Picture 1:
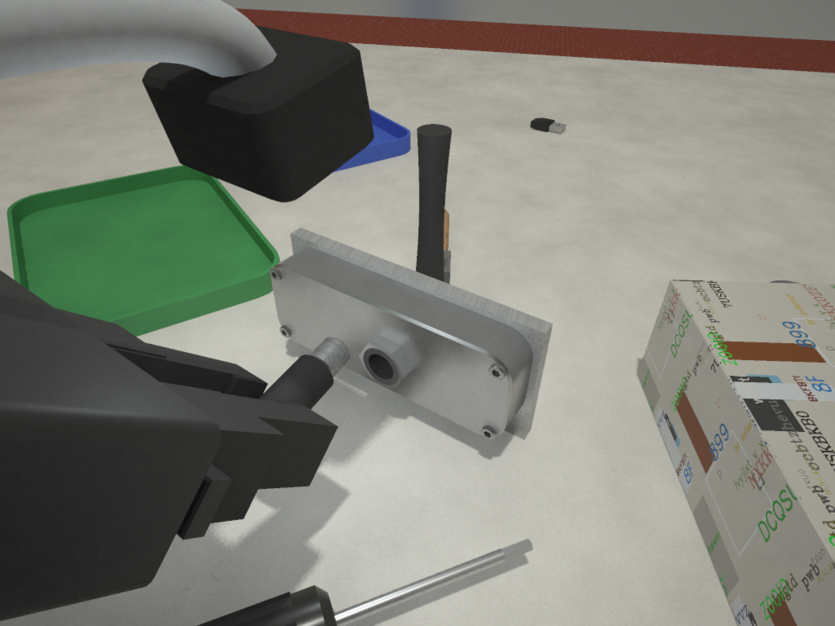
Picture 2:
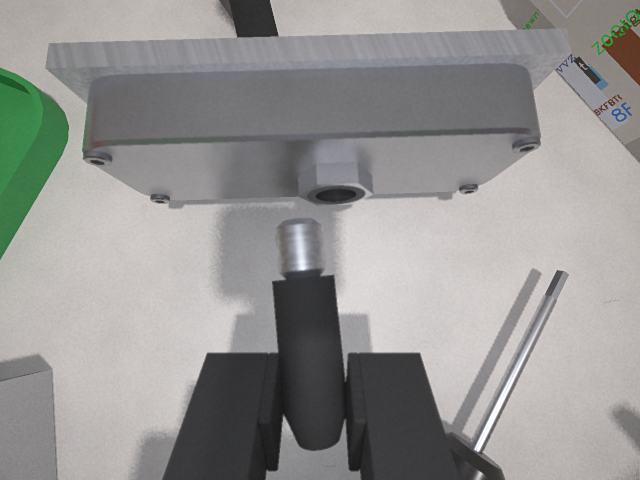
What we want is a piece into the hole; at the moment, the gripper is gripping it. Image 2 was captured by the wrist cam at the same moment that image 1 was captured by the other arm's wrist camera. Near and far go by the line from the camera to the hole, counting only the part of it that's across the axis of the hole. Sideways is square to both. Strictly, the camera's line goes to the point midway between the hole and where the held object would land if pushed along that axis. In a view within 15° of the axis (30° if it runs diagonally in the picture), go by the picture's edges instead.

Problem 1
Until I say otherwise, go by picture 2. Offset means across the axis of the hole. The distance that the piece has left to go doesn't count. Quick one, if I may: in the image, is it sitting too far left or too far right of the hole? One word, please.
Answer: left
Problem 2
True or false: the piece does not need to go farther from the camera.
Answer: False
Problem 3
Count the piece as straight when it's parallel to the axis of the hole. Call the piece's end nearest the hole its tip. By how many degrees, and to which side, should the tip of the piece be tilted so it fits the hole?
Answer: 4° to the right
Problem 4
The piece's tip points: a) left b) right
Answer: a
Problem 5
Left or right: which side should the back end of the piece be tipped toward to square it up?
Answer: Left
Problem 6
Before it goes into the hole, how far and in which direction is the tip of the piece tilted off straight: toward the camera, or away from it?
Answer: 4° toward the camera
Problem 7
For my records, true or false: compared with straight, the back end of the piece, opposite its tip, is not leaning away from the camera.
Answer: False
